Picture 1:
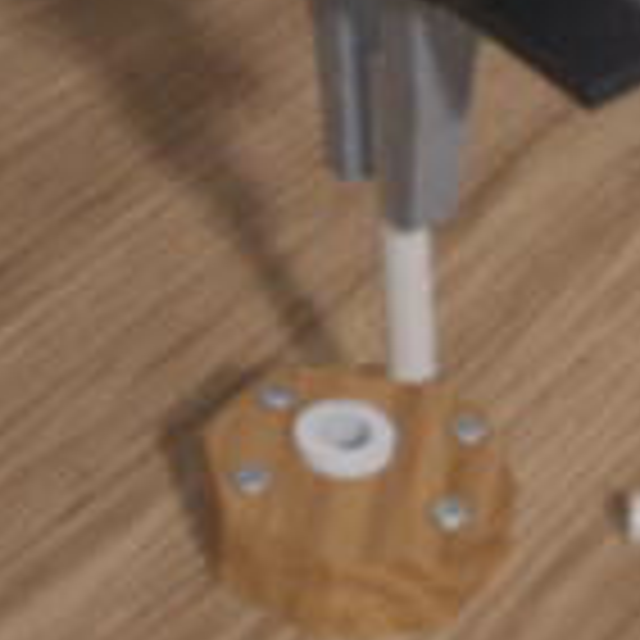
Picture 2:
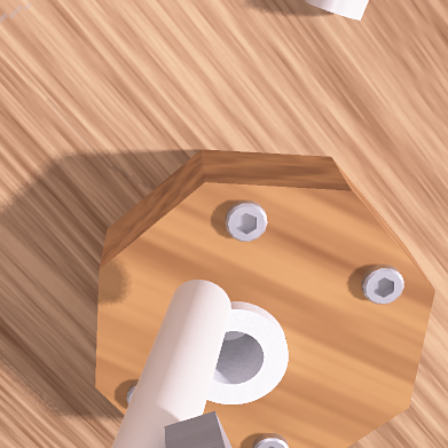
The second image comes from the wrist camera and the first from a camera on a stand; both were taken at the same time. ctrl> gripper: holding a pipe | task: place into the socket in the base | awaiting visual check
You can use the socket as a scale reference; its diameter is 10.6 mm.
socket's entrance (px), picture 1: (344, 432)
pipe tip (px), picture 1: (410, 370)
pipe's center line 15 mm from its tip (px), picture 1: (406, 299)
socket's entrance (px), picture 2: (232, 358)
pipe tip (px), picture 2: (201, 305)
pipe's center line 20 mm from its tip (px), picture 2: (175, 382)
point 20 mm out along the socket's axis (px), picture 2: (241, 426)
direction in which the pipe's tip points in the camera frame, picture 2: [0.25, -0.49, 0.83]
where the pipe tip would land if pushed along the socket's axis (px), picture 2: (199, 283)
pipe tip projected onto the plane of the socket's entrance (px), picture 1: (406, 404)

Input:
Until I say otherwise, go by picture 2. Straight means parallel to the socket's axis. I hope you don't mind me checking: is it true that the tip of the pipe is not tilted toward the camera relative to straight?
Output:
No

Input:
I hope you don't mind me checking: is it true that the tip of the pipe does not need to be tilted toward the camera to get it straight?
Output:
Yes

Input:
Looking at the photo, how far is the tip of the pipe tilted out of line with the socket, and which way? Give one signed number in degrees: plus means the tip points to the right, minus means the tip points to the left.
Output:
12°

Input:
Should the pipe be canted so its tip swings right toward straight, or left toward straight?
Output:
Left

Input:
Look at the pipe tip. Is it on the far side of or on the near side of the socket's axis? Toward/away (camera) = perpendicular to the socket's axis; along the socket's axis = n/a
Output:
near side

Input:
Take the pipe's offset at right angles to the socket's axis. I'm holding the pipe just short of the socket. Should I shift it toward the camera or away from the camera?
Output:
I should shift it away from the camera.

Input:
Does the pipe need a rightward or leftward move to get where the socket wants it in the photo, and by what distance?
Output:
Rightward, 4.3 mm
